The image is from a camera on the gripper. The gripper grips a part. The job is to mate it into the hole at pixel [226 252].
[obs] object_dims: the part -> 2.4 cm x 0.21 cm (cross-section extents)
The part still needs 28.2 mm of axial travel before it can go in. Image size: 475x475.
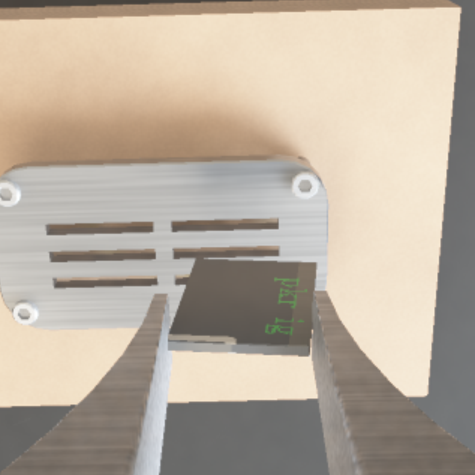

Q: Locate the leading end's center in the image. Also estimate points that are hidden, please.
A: (256, 264)
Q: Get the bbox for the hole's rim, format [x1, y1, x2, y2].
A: [172, 245, 279, 259]
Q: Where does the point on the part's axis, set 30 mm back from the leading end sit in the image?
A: (238, 342)
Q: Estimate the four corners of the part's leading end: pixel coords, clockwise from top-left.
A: (195, 258), (317, 261), (316, 271), (196, 267)
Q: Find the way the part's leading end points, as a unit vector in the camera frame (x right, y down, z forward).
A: [0.11, -0.51, 0.85]
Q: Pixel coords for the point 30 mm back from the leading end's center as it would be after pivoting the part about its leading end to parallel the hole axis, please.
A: (260, 334)
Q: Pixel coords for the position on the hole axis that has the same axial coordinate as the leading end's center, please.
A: (225, 304)
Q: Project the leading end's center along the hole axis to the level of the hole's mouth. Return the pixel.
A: (253, 216)
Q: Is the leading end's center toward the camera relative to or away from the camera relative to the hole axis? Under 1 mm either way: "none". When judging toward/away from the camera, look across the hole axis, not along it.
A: Toward
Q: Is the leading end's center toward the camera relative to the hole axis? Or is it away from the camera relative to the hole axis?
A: Toward
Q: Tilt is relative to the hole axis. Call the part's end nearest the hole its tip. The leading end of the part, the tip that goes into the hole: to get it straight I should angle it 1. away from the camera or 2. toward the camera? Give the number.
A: 1
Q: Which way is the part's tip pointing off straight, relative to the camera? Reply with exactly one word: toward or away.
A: toward
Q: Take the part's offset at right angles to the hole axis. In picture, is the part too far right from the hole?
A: Yes
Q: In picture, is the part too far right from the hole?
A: Yes
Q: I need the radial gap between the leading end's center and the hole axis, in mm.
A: 11 mm
